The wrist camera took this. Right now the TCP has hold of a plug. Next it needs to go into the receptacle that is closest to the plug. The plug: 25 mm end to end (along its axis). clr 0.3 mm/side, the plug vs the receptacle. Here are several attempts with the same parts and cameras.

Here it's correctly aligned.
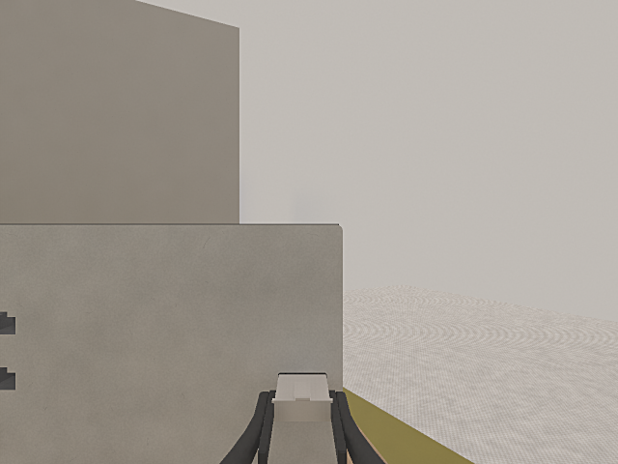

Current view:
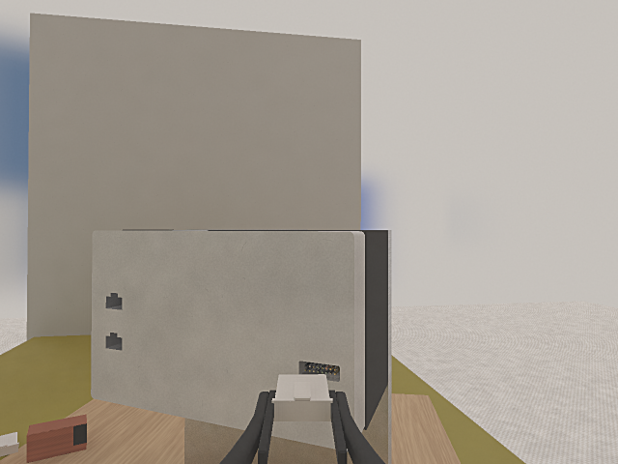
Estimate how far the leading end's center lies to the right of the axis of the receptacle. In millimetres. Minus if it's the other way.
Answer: 0.4
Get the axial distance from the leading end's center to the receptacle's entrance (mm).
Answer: 21.4

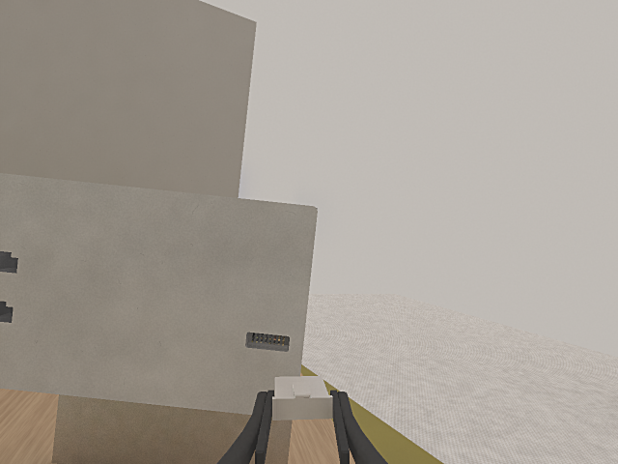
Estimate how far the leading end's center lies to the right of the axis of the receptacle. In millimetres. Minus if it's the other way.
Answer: 15.5
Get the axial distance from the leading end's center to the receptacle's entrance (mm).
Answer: 20.0

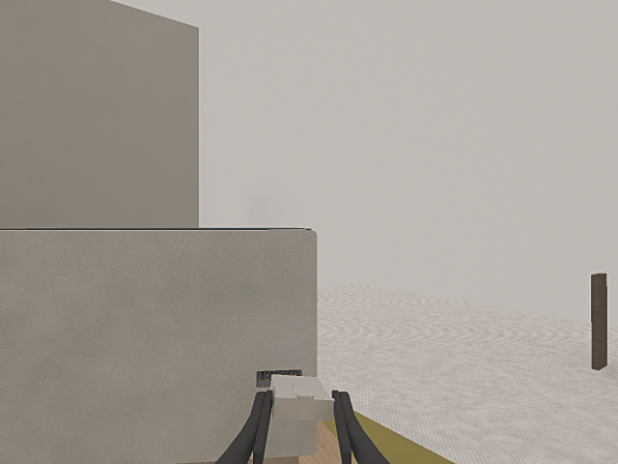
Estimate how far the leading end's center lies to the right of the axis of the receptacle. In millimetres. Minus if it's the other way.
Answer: 5.7
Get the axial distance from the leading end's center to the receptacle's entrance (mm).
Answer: 10.7

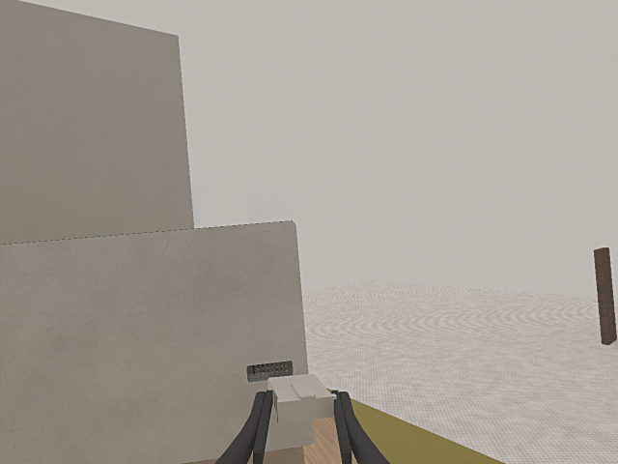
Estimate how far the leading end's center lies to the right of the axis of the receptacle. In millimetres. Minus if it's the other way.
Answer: 7.9
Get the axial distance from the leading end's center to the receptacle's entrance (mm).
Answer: 11.2
